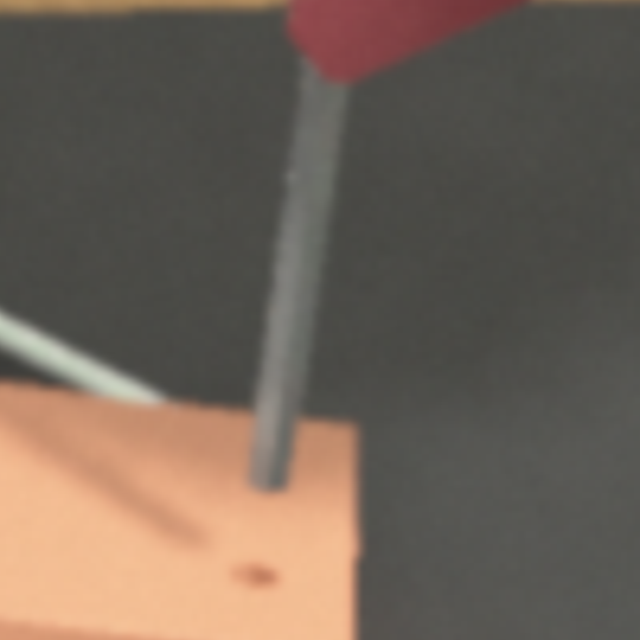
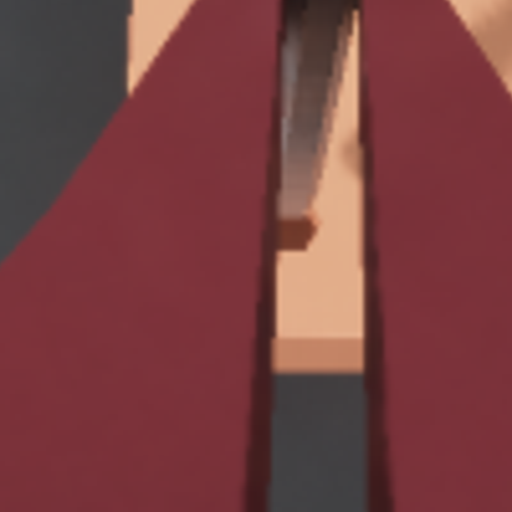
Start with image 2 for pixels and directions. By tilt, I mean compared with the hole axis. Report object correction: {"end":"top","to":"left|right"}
{"end":"top","to":"left"}
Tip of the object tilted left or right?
Left
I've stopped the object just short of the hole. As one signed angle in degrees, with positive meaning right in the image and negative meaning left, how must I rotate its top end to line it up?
-3°
